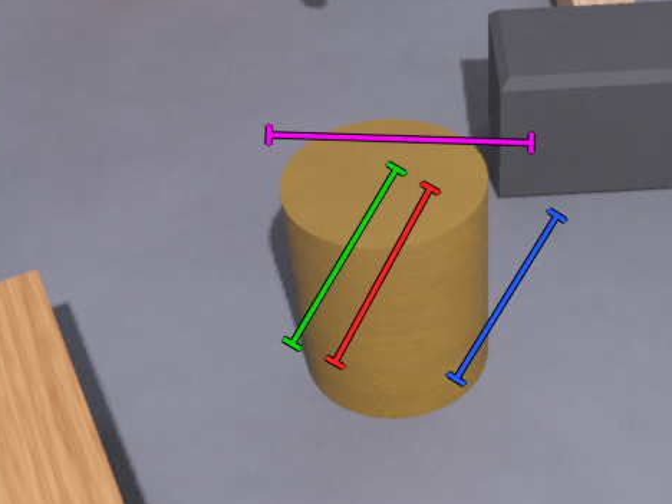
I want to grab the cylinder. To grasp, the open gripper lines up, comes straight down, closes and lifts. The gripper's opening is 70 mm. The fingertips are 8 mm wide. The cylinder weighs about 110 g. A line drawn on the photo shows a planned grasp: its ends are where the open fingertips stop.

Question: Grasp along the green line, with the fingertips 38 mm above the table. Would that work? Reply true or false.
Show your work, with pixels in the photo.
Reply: Open fingertips: (292, 343) and (396, 168)
Way in: clear.
The fingers overlap it by 22 mm from their tips.
Width at the pads: 48 mm
Once gripped, the pads press on it about 15° from head-on.
Weight: about 110 g
Center of mass: (390, 269), 10 mm horizontally from the middle of where it's gripped
The pads can hold that.
Answer: true
